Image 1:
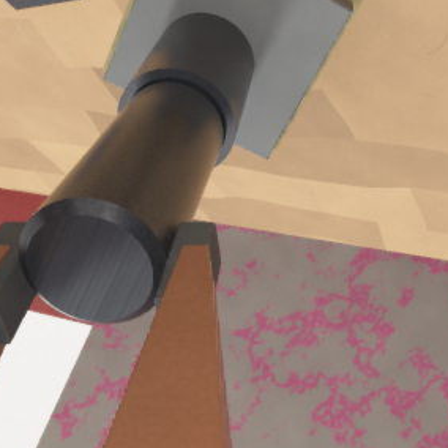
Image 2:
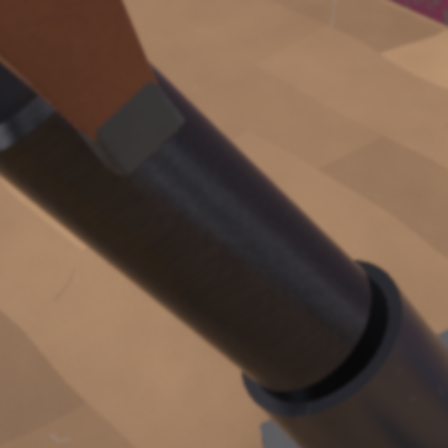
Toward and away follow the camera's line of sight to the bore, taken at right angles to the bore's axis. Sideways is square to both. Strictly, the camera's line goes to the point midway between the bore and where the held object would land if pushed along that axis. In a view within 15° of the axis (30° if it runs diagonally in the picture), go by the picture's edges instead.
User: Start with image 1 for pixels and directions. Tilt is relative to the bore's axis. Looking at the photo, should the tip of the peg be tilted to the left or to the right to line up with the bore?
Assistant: To the left.
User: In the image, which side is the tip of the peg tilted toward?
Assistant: Right
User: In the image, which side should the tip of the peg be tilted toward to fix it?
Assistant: Left
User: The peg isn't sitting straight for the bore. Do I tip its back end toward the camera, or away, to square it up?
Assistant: Away
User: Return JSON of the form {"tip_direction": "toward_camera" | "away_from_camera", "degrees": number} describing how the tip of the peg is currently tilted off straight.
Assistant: {"tip_direction": "away_from_camera", "degrees": 5}
